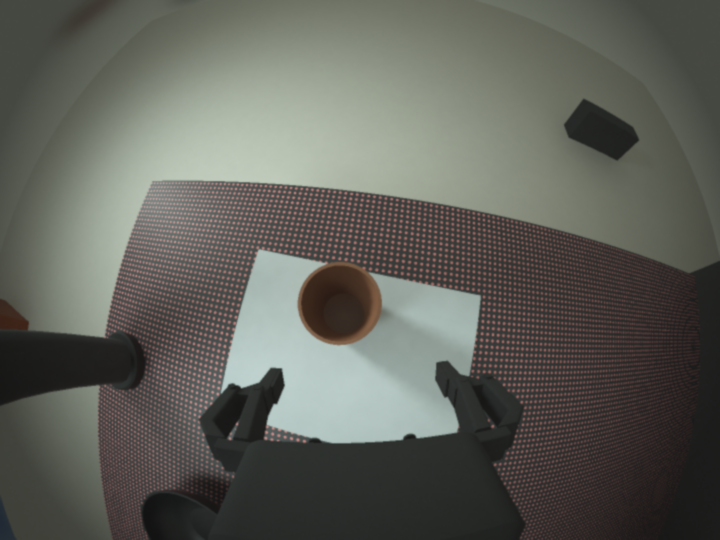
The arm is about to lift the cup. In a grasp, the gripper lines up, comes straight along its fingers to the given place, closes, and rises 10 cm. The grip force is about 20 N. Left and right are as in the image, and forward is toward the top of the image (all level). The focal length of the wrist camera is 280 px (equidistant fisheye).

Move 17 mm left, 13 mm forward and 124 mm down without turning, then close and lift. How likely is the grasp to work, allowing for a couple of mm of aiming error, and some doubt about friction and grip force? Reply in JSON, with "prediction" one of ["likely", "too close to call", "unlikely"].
{"prediction": "unlikely"}

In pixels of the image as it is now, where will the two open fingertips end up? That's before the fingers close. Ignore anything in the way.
(298, 353) and (388, 351)

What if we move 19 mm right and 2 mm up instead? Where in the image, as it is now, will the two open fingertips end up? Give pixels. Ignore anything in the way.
(312, 378) and (464, 368)

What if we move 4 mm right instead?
(290, 377) and (441, 370)

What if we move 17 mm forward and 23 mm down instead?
(292, 349) and (426, 344)

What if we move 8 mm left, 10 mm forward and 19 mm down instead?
(279, 360) and (416, 356)

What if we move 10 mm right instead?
(299, 377) and (450, 369)

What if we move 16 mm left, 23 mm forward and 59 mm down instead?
(284, 342) and (397, 338)

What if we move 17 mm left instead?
(258, 374) and (409, 372)

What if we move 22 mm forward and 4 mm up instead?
(282, 343) and (436, 336)
